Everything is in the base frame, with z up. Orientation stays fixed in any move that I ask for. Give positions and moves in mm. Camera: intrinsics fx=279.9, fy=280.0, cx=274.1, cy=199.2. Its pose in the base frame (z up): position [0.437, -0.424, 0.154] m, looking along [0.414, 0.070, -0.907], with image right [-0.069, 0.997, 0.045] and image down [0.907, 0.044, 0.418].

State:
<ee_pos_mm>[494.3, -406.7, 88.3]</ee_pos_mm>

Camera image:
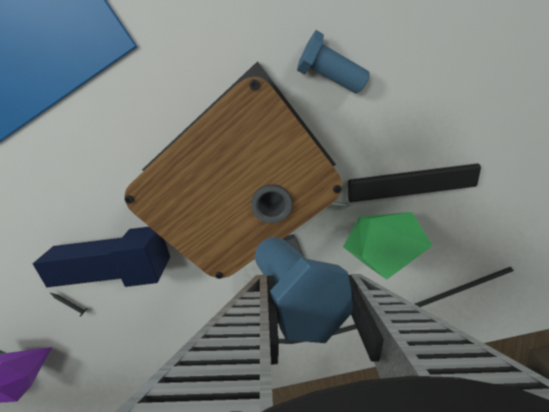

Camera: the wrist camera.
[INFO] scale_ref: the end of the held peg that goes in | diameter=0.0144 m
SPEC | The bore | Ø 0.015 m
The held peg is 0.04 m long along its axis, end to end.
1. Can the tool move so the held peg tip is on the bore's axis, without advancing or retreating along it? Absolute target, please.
[495.1, -405.2, 88.3]
